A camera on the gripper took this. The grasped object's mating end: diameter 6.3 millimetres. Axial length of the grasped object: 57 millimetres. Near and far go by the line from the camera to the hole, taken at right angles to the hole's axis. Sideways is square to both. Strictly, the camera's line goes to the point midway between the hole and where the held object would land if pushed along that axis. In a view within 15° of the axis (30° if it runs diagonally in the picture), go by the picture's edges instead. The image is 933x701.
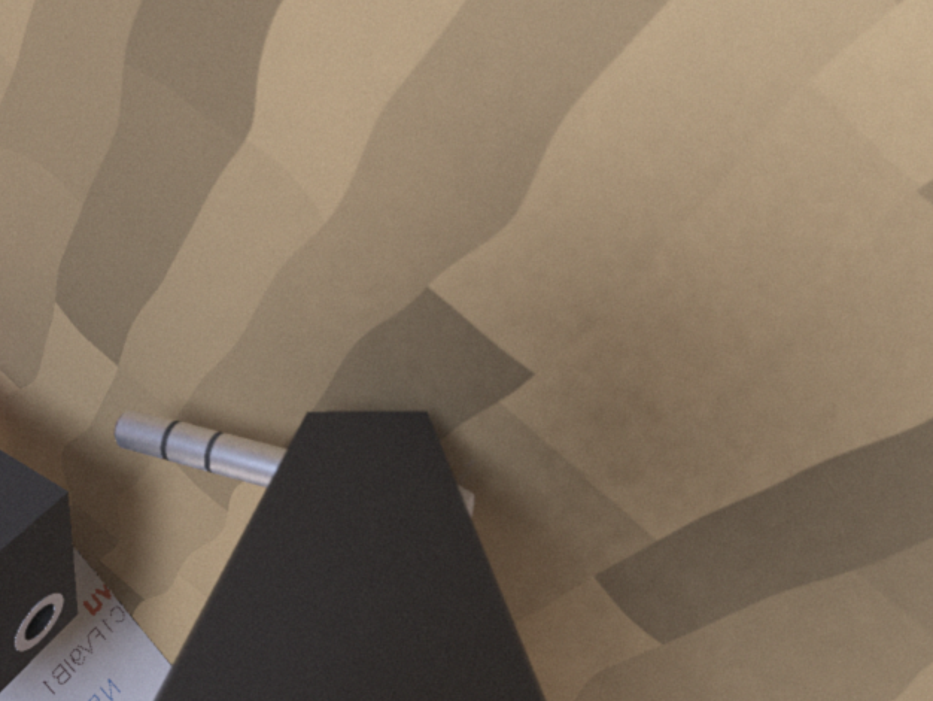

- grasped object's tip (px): (122, 427)
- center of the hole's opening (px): (39, 621)
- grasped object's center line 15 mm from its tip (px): (205, 449)
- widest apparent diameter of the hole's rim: 45 px
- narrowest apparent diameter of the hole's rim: 17 px
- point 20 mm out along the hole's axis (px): (132, 683)
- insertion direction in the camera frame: [-0.86, -0.46, 0.22]
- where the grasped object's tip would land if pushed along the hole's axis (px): (110, 420)
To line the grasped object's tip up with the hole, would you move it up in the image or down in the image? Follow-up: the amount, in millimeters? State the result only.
33 mm down
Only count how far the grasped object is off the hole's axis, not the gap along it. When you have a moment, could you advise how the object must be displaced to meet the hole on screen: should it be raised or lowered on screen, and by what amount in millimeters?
Lowered, 33 mm
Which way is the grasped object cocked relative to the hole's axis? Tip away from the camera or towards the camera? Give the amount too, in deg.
8° away
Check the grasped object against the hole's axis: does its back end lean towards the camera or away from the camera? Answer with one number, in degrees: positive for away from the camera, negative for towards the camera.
-8
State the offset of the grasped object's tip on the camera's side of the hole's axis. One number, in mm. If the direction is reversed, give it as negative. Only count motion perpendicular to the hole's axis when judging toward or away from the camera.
22
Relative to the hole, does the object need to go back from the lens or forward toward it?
Back from the lens, 22 mm.
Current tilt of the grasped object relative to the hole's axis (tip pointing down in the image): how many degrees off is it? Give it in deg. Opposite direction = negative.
12
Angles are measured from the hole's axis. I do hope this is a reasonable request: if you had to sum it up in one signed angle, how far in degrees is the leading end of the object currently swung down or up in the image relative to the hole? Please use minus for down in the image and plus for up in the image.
-12°
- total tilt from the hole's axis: 15°
